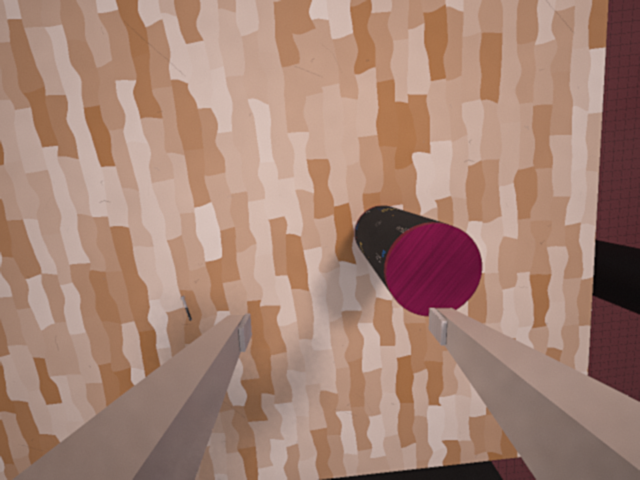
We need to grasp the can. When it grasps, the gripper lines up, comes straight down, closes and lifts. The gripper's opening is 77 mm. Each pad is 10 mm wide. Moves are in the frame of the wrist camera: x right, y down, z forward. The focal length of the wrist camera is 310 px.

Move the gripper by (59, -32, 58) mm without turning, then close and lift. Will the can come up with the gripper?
Yes.

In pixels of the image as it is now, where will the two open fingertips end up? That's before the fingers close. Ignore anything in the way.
(367, 246) and (490, 242)

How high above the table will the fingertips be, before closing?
108 mm

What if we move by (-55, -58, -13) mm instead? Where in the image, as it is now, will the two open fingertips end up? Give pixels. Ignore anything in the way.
(102, 185) and (299, 180)

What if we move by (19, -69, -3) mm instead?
(294, 162) and (476, 158)

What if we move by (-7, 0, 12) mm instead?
(241, 317) and (404, 312)

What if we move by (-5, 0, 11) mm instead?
(245, 318) and (409, 312)

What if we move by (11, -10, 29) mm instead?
(284, 290) and (430, 285)

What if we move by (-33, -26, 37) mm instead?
(205, 258) and (345, 254)

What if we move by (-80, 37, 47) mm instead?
(132, 366) and (264, 361)
